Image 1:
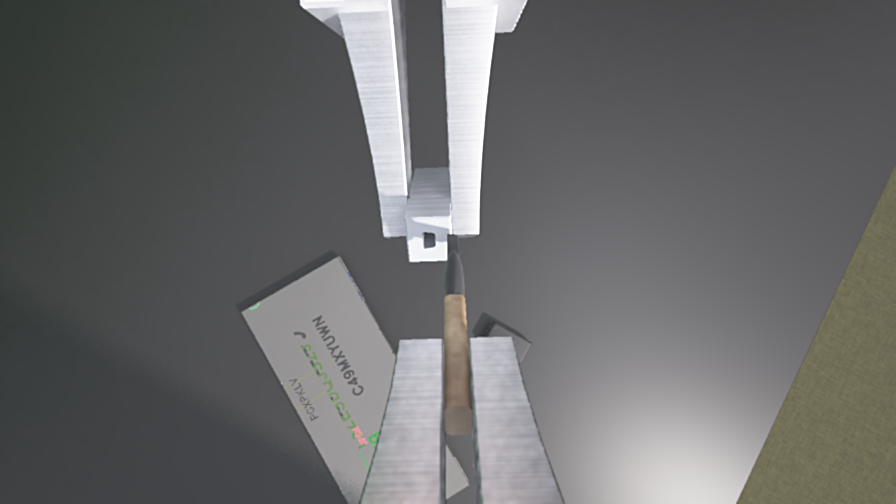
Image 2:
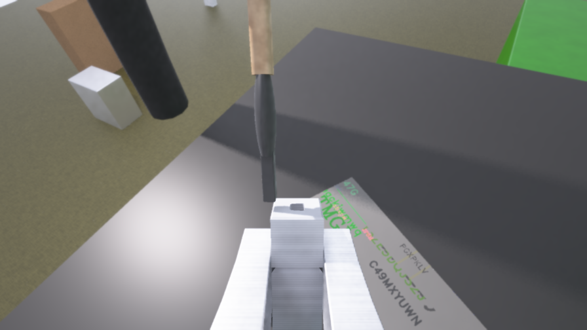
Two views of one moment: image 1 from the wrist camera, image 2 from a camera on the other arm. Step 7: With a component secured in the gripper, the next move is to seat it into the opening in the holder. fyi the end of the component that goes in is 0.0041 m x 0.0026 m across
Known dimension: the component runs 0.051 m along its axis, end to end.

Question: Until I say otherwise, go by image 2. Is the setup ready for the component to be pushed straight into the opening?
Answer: Not yet. Shift the component 5.7 mm right and 0.6 mm away from the camera. Then push it straight in.
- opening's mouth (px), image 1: (428, 240)
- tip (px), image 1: (452, 240)
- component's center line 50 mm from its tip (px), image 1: (458, 416)
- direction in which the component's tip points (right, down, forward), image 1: [-0.02, -0.51, 0.86]
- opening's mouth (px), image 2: (297, 206)
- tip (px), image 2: (270, 199)
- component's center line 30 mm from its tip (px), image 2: (261, 47)
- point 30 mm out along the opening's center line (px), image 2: (297, 59)
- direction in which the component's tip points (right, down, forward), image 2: [0.03, 0.97, 0.24]
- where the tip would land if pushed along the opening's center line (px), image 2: (270, 208)
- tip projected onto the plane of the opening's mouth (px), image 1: (452, 236)

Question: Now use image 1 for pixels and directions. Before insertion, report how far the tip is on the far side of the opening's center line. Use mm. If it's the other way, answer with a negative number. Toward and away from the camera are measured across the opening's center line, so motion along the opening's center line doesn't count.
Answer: -1.5

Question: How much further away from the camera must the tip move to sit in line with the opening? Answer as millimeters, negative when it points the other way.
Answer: 1.5
